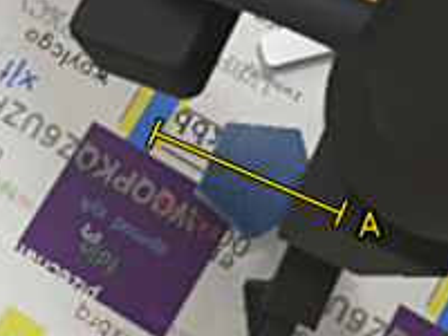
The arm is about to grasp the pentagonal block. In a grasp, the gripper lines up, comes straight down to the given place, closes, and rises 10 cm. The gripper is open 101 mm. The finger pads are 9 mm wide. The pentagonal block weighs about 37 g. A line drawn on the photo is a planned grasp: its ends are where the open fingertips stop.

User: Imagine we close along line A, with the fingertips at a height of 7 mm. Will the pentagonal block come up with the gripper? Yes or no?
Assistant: Yes
